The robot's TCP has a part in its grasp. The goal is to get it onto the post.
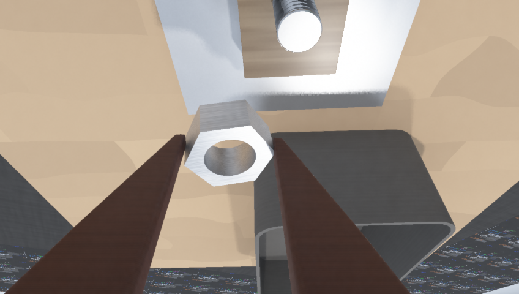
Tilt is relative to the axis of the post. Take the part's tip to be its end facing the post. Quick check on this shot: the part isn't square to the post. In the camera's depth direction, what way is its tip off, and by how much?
Away from the camera, 4°
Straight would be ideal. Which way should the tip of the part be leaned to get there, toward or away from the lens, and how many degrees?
Toward the lens, 4°
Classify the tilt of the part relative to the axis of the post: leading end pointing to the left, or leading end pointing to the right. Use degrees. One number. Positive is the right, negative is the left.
-8
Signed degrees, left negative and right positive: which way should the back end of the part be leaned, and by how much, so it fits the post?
-8°
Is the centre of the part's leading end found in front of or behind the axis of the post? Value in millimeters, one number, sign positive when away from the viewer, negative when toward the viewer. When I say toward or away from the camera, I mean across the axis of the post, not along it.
24
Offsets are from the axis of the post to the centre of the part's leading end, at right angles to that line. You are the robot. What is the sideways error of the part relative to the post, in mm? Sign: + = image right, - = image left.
-27 mm
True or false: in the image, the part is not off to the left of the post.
False
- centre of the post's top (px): (299, 32)
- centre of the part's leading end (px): (227, 131)
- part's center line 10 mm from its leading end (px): (229, 151)
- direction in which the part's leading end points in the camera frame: [-0.15, -0.69, 0.70]
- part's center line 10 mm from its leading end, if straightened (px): (225, 152)
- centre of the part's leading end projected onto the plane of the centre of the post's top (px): (229, 93)
